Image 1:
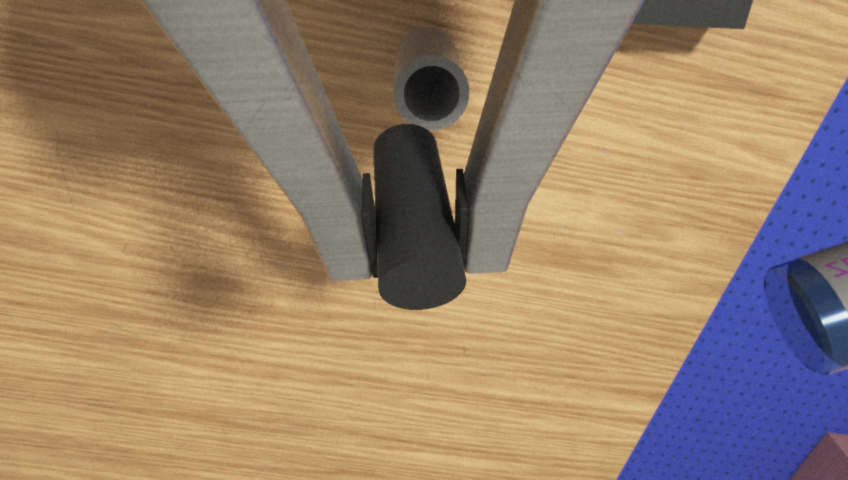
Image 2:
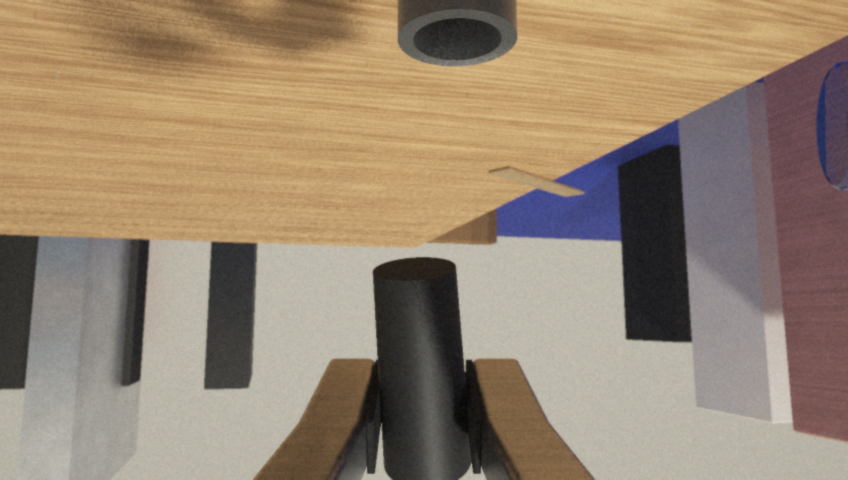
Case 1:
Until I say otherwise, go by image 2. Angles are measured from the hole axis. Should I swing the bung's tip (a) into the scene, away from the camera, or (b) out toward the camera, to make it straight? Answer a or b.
a

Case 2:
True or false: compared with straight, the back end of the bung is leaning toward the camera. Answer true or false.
false

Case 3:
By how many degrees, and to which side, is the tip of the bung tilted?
3° to the left

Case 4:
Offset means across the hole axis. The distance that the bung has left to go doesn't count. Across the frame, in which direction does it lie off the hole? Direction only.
left
